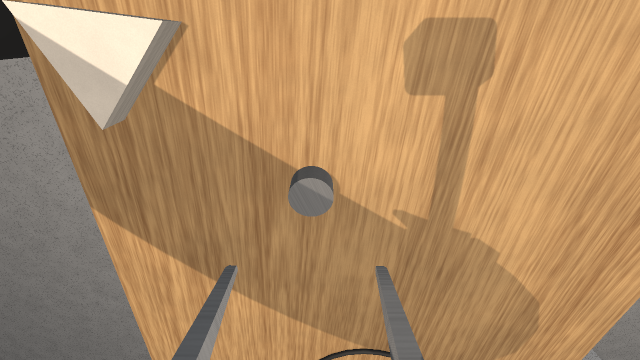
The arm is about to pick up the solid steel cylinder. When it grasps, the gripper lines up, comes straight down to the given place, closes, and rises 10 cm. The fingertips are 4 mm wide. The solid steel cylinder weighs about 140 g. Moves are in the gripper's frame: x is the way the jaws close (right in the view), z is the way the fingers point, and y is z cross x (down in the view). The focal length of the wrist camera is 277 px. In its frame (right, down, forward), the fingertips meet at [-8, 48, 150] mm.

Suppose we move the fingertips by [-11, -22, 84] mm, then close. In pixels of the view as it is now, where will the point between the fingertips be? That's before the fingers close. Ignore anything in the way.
[297, 164]

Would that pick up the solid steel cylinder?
No.

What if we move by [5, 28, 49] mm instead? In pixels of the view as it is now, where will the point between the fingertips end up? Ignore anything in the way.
[317, 245]

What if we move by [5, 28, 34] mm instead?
[317, 259]
